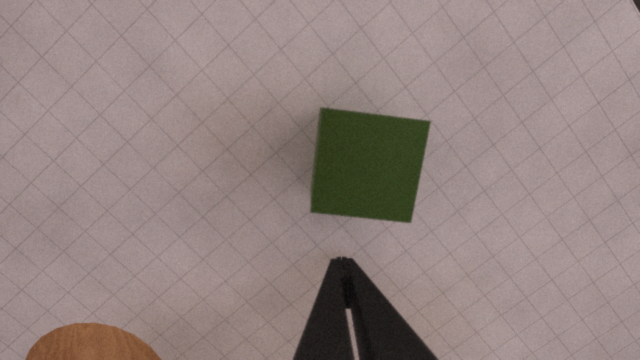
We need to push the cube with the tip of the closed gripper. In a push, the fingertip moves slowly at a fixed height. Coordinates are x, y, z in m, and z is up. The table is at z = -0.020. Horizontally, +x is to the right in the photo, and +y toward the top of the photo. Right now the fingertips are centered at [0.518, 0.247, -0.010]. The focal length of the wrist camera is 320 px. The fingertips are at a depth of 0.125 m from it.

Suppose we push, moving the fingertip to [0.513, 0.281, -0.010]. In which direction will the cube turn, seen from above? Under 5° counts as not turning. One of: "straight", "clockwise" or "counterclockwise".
clockwise

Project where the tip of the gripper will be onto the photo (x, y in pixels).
[328, 187]

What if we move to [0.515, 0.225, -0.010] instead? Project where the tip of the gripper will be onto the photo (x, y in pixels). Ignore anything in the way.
[333, 320]

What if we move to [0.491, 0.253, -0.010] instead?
[271, 258]

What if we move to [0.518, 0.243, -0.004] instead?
[342, 288]

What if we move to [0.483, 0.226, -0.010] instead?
[253, 319]
